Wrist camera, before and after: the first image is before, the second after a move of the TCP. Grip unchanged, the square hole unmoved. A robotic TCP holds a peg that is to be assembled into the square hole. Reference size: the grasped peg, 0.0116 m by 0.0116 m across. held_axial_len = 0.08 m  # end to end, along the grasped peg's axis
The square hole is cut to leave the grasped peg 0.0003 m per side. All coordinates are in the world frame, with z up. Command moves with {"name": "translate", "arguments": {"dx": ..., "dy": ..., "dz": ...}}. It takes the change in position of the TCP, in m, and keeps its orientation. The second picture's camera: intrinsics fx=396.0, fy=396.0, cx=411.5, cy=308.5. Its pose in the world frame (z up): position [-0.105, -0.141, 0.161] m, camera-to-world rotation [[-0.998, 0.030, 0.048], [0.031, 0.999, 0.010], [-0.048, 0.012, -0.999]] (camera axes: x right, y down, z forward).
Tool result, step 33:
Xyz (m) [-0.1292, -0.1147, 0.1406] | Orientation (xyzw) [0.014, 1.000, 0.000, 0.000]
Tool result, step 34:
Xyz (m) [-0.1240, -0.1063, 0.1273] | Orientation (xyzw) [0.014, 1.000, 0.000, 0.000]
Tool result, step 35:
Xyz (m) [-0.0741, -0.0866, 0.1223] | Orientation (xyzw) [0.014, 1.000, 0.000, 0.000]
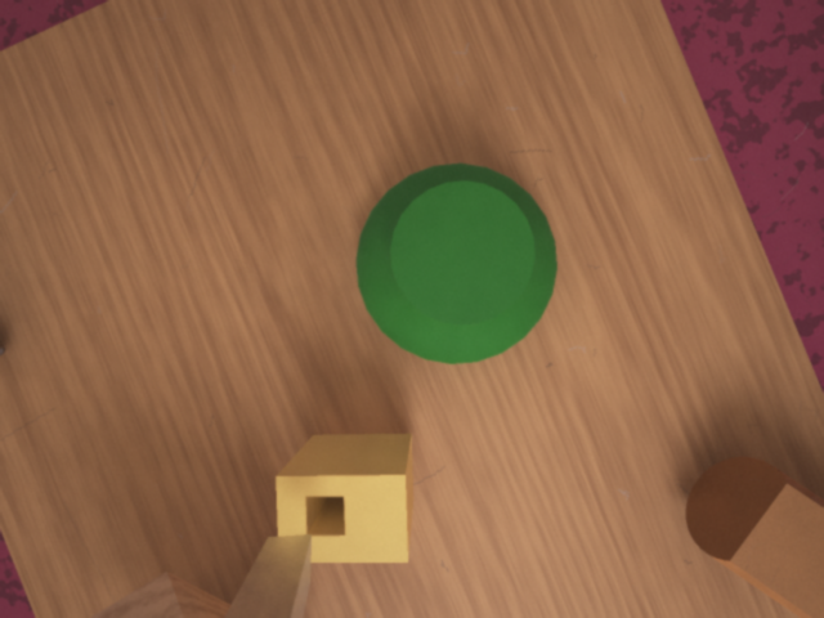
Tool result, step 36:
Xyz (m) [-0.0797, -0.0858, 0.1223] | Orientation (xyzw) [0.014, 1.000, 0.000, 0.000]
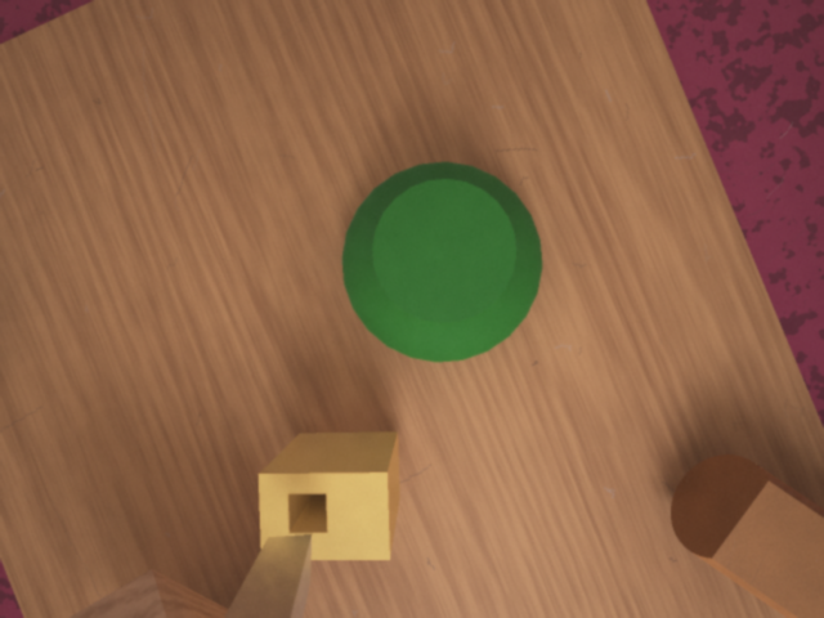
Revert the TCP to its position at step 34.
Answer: {"name": "translate", "arguments": {"dx": -0.0443, "dy": -0.0205, "dz": 0.0050}}
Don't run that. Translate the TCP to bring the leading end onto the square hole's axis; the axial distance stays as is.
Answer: {"name": "translate", "arguments": {"dx": 0.0000, "dy": -0.0037, "dz": 0.0000}}
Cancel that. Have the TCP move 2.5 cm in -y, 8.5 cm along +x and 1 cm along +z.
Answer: {"name": "translate", "arguments": {"dx": 0.0850, "dy": -0.0250, "dz": 0.0100}}
